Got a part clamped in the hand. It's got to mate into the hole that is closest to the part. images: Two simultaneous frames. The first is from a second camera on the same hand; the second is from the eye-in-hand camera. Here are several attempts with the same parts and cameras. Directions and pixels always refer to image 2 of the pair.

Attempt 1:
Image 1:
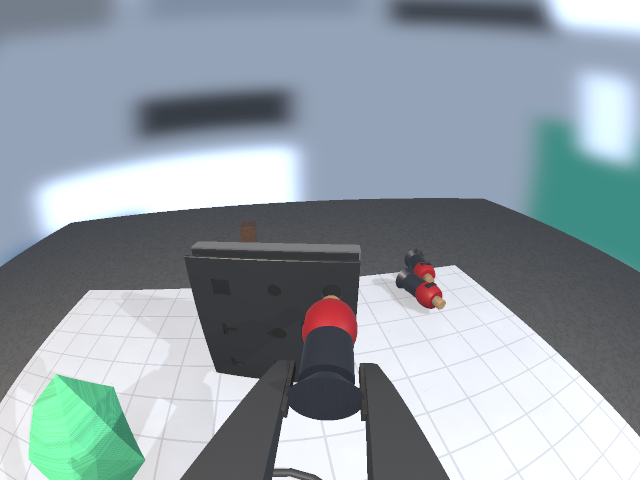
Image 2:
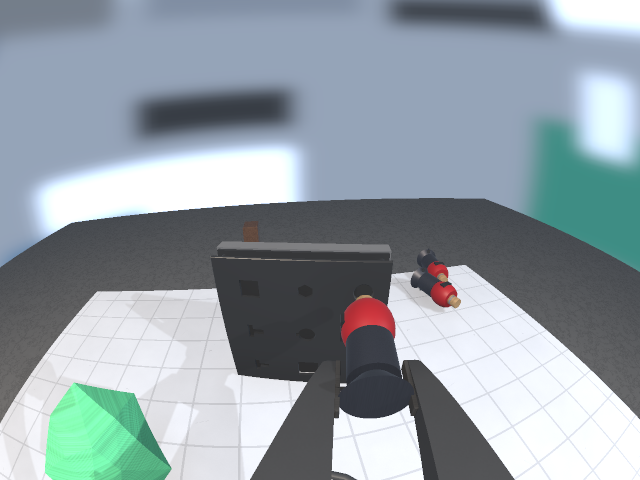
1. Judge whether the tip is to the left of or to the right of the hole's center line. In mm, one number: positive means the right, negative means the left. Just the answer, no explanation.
0

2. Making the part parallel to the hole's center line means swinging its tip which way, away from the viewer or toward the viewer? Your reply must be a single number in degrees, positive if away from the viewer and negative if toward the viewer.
0

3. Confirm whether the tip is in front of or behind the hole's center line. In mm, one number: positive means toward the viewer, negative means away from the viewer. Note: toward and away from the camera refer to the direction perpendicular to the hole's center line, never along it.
0
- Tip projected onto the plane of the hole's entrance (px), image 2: [363, 293]
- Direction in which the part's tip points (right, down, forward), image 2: [0.07, -0.36, 0.93]

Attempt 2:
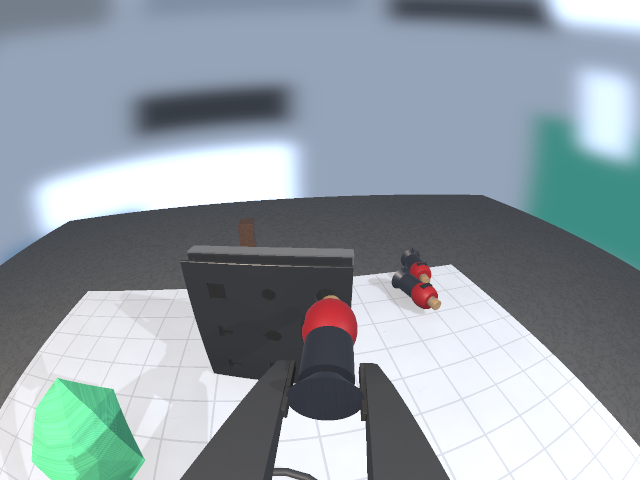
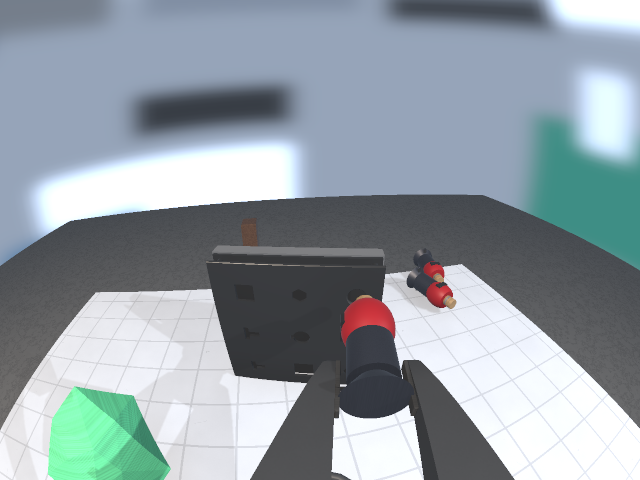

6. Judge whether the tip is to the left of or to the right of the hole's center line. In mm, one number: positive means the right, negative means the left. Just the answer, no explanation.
5

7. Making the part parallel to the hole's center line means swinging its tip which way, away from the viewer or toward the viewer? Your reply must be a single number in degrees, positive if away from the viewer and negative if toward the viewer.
-1

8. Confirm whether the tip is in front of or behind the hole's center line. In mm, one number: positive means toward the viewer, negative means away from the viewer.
3
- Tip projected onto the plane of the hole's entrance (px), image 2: [363, 292]
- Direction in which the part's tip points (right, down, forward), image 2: [0.07, -0.36, 0.93]
